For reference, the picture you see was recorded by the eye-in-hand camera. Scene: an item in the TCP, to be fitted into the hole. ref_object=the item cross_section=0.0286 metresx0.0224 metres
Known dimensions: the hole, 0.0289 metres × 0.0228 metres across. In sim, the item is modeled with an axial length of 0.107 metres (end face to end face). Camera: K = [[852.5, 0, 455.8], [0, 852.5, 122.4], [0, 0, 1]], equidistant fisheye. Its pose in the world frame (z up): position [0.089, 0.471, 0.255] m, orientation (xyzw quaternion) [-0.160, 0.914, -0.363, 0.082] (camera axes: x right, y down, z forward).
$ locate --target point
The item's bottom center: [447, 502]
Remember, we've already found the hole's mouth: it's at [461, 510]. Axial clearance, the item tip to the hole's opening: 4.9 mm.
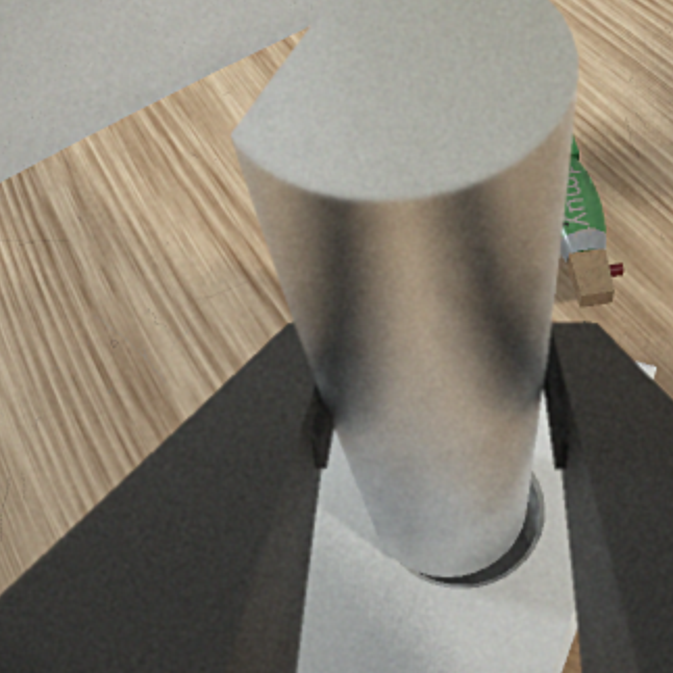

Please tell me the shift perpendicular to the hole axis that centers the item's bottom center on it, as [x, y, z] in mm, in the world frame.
[-2.3, -0.9, 0.0]

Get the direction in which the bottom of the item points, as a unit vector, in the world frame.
[0.00, 0.00, -1.00]

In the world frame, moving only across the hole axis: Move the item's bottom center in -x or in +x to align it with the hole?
-x
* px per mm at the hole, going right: 5.4
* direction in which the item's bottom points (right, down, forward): [0.03, 0.69, 0.72]
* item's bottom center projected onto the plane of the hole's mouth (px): [448, 510]
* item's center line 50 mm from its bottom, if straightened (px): [431, 383]
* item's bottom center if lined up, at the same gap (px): [461, 502]
